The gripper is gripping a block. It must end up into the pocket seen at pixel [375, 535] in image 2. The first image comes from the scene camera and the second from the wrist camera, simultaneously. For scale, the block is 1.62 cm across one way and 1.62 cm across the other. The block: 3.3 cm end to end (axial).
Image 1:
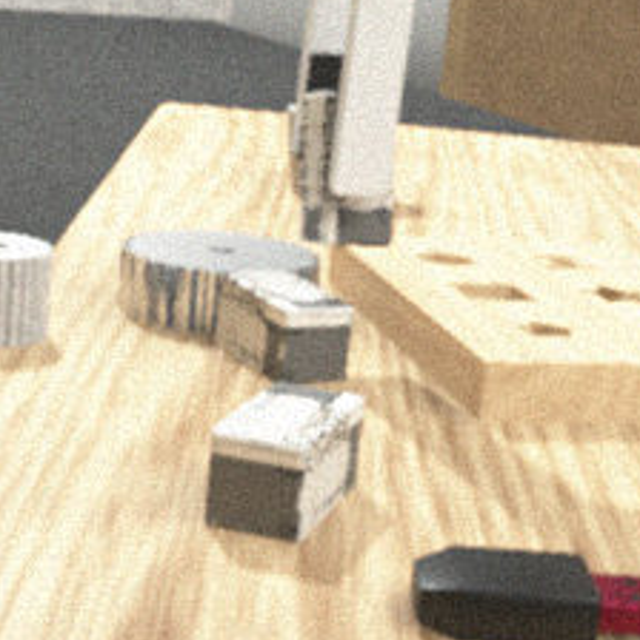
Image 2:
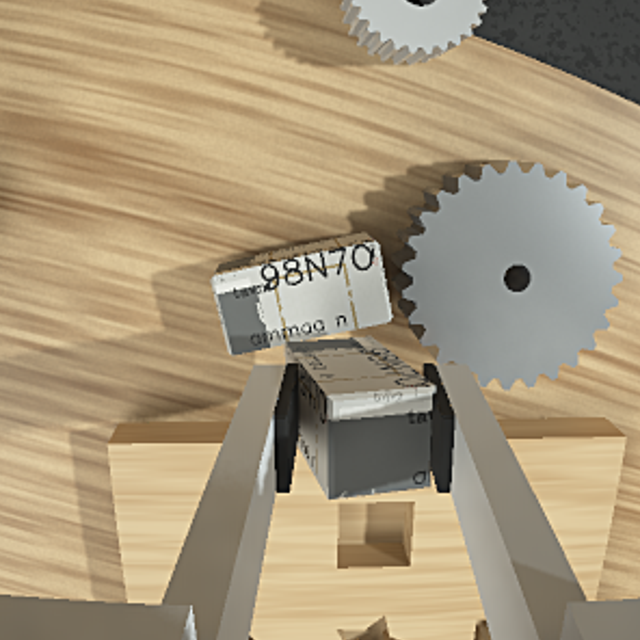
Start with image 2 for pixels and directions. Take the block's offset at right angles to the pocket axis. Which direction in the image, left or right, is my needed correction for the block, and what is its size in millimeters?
Right, 2 mm
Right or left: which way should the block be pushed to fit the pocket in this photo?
It should be pushed to the right.
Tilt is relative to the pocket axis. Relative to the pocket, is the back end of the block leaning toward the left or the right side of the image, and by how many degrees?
Toward the right side, 10 degrees
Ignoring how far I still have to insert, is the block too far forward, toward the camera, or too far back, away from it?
It's too far forward.
